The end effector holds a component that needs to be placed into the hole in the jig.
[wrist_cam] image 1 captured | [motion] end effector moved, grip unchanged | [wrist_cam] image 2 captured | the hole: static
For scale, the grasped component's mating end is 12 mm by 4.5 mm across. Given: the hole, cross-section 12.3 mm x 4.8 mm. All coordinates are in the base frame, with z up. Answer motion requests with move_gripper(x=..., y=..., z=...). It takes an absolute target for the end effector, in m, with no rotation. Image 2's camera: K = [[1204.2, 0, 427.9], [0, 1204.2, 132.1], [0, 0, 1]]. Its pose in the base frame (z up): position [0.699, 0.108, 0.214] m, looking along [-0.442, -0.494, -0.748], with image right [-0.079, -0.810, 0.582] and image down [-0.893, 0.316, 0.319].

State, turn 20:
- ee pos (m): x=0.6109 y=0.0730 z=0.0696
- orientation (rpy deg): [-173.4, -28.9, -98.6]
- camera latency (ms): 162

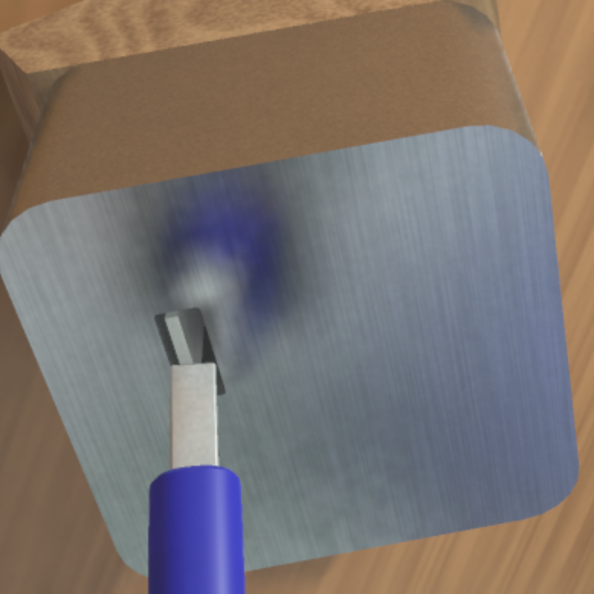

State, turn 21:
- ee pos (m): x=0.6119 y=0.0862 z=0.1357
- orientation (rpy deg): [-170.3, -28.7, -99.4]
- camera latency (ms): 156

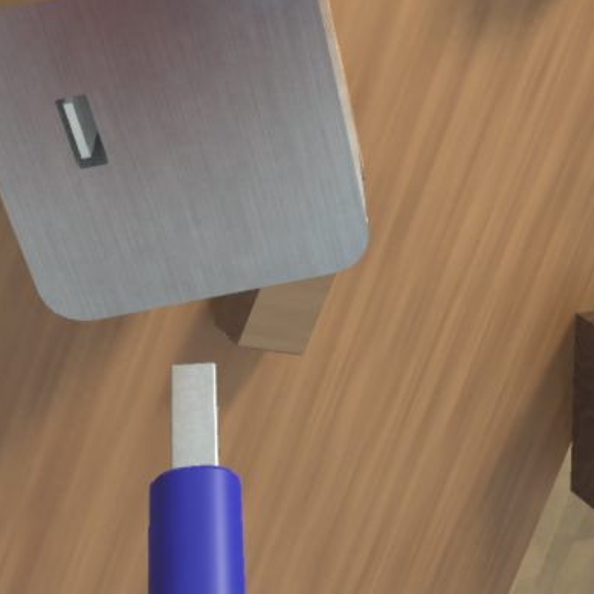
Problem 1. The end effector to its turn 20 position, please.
move_gripper(x=0.6109, y=0.0730, z=0.0696)
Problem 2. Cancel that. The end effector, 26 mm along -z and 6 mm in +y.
move_gripper(x=0.6119, y=0.0922, z=0.1097)
